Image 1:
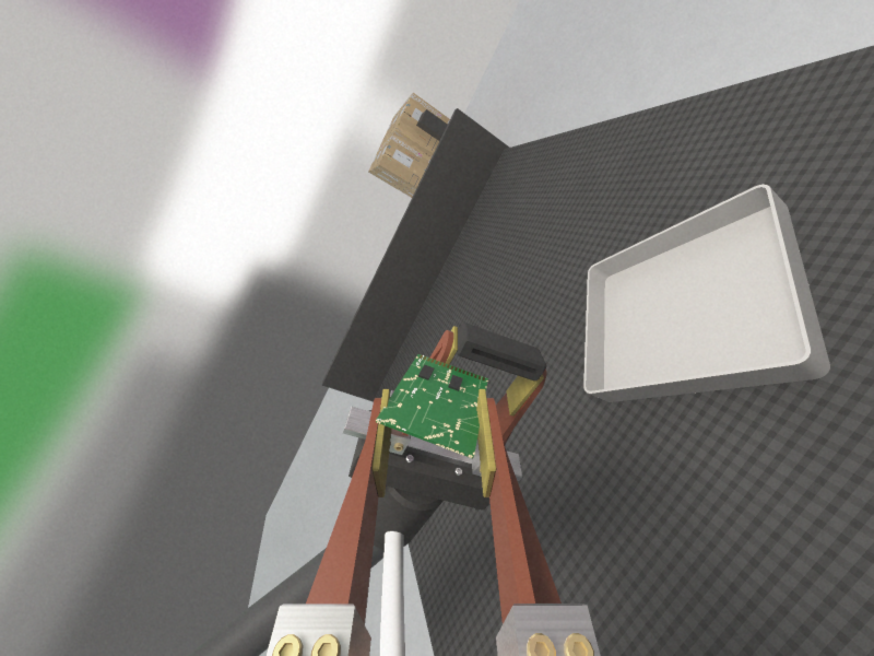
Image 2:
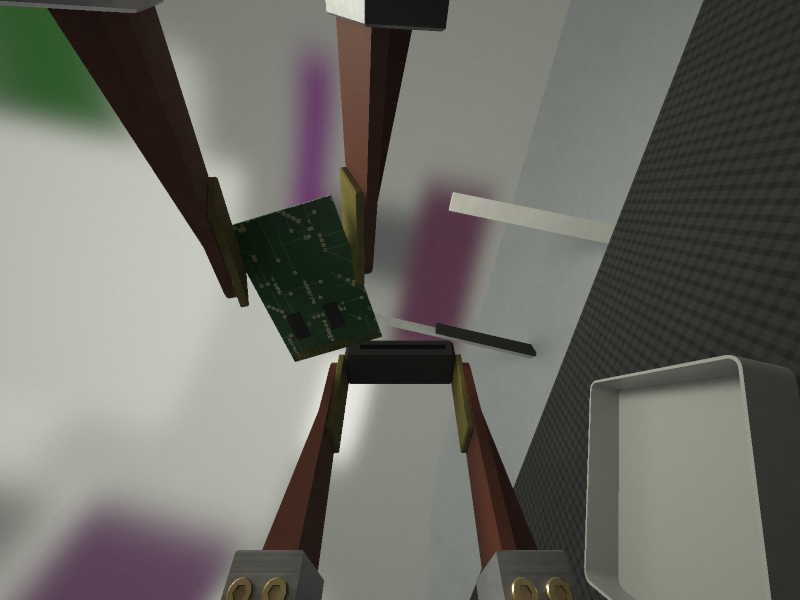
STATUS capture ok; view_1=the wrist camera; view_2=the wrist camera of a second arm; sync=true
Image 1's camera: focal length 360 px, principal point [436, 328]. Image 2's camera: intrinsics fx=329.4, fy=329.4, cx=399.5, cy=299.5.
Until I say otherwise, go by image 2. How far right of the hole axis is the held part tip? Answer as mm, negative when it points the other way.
-26.6
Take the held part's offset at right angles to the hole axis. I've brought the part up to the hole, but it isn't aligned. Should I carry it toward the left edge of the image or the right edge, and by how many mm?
The right edge, 26.6 mm
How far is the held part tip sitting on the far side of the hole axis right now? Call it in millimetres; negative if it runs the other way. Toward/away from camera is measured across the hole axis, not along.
-6.0
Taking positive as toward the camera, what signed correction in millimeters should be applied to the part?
-6.0 mm
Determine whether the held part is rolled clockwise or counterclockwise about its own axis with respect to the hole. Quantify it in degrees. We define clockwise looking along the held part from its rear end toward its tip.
7° counterclockwise
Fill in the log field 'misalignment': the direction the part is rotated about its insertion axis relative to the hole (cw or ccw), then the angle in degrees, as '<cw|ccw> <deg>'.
ccw 7
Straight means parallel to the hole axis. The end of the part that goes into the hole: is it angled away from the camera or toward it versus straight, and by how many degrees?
Toward the camera, 5°
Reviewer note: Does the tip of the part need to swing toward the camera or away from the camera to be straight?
The tip needs to swing 5° away from the camera.
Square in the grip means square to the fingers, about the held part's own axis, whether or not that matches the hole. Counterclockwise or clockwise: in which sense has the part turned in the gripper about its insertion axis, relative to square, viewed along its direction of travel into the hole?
Clockwise
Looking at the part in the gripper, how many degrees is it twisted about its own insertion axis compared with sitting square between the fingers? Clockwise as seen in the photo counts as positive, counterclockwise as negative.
15°
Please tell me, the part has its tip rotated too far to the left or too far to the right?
Too far to the right.
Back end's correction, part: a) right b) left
a
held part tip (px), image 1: [452, 367]
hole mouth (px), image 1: [505, 361]
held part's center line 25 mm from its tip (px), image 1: [442, 393]
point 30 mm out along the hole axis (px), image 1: [517, 400]
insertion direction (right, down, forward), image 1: [0.00, -0.49, 0.87]
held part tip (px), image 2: [338, 348]
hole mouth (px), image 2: [403, 346]
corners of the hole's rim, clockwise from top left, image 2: [360, 344], [445, 344], [446, 348], [359, 348]
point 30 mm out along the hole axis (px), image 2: [403, 286]
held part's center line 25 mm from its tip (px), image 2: [314, 295]
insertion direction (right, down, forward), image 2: [0.00, 0.84, 0.54]
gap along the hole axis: 6.7 mm
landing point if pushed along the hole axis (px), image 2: [340, 361]
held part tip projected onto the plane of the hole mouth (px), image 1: [451, 359]
